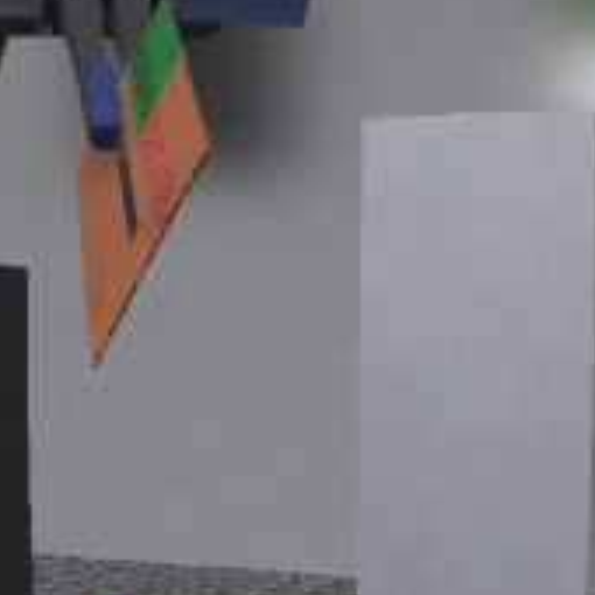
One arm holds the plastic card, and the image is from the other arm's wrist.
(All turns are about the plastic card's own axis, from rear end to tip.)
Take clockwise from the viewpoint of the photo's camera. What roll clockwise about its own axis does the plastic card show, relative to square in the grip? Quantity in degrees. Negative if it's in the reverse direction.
20
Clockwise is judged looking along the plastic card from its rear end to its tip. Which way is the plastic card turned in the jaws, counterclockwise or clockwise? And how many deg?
20 degrees counterclockwise
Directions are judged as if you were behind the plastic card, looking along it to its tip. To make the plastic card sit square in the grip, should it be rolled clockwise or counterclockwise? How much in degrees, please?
20 degrees clockwise
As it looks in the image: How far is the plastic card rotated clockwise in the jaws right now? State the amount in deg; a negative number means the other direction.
20
